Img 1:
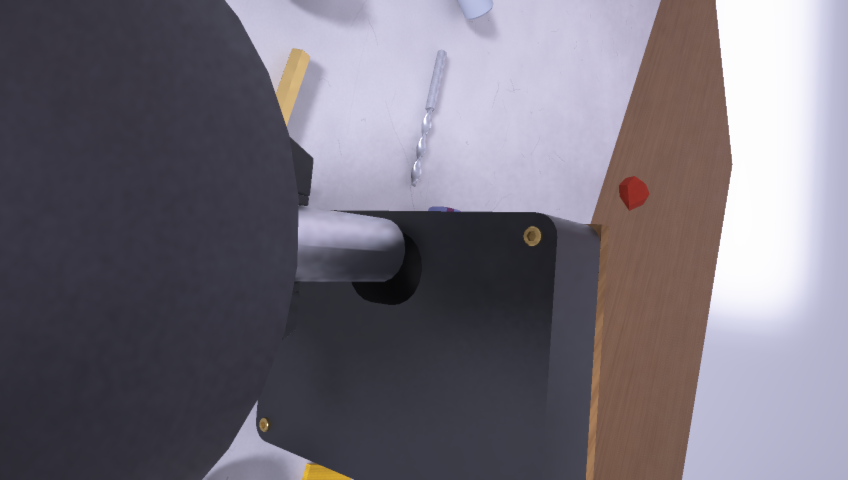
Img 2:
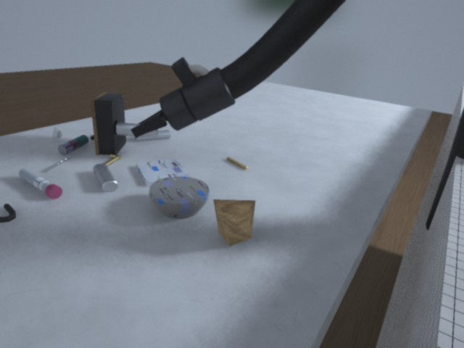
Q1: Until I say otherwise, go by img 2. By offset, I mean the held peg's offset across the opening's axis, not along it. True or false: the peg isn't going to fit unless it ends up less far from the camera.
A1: False

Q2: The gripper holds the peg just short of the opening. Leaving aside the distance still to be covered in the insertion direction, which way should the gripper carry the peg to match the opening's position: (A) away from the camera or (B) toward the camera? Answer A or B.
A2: A

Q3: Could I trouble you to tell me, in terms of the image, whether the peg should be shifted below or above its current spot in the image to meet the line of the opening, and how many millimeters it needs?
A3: Above, 2.4 mm
